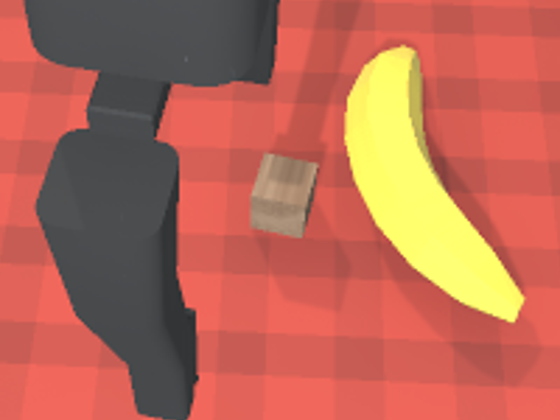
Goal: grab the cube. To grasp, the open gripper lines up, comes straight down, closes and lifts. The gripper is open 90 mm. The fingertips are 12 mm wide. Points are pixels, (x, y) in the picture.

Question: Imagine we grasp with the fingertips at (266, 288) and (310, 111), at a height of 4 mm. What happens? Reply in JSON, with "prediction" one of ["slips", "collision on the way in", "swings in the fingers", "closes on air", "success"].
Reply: {"prediction": "success"}
